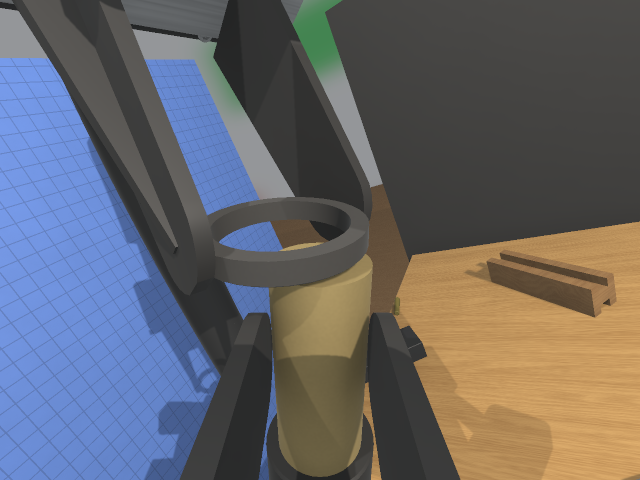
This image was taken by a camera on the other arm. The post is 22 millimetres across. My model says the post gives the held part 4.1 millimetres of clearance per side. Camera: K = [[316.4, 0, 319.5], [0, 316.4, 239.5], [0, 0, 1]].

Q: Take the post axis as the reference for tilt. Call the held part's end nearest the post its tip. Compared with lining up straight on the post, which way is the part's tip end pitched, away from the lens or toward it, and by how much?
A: Away from the lens, 3°
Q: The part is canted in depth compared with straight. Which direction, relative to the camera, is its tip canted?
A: Away from the camera
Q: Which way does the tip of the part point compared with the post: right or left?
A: Right
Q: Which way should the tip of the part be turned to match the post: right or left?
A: Left
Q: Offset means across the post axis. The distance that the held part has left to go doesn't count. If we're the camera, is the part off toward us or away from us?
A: away from us
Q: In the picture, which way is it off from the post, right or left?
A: left
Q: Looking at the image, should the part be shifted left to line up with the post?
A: No
